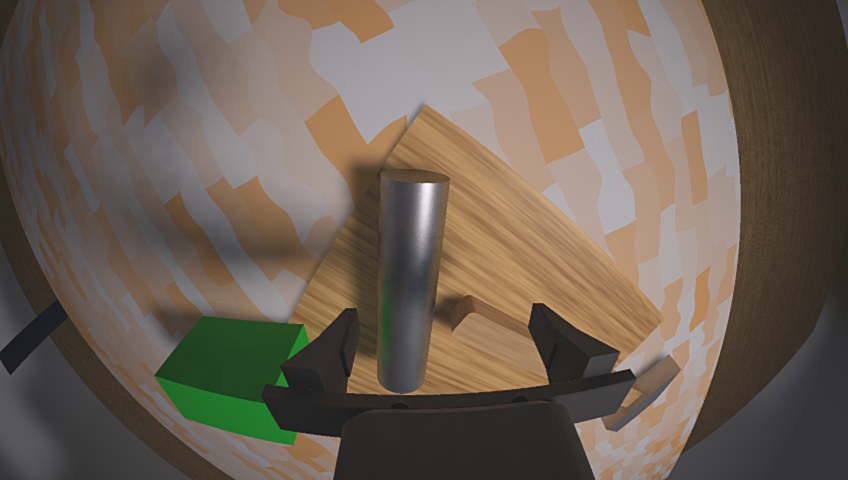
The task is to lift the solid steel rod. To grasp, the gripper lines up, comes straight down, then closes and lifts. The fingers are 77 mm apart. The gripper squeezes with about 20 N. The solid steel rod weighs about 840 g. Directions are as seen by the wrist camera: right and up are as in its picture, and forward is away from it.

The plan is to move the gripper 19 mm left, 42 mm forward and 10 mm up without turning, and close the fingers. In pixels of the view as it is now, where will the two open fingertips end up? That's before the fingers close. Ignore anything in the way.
[342, 283] and [475, 282]

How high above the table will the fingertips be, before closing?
8 mm

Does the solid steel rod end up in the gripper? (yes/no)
yes

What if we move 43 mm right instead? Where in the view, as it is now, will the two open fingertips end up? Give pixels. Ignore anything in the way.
[457, 321] and [607, 308]

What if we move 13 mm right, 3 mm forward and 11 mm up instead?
[389, 294] and [554, 288]
